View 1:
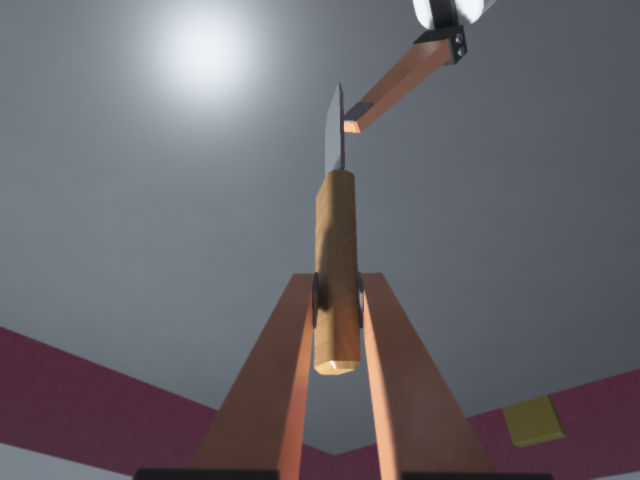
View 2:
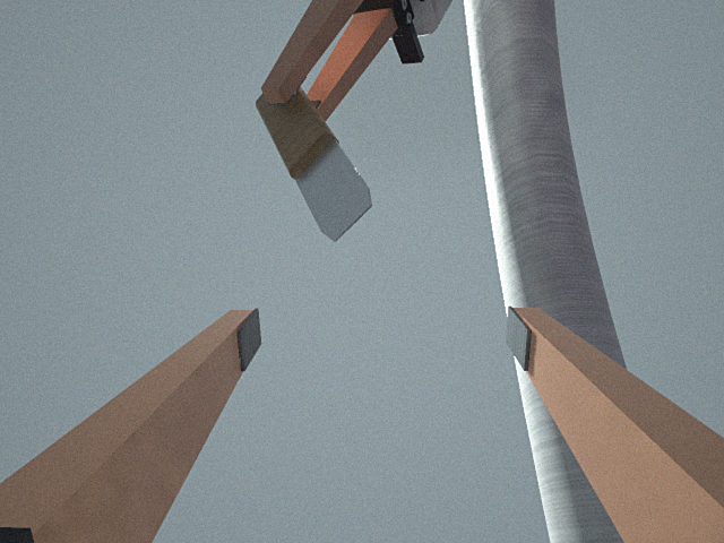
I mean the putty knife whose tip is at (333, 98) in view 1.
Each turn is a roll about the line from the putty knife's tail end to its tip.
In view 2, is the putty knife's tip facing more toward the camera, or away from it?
toward

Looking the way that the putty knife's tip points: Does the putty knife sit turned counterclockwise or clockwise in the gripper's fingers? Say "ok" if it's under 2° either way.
clockwise

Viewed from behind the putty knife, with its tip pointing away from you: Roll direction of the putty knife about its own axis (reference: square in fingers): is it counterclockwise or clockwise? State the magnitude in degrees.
clockwise, 16°

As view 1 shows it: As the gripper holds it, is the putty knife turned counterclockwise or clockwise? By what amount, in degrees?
clockwise, 16°

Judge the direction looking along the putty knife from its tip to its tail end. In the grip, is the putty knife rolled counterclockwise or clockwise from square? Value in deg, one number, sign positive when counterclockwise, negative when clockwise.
+16
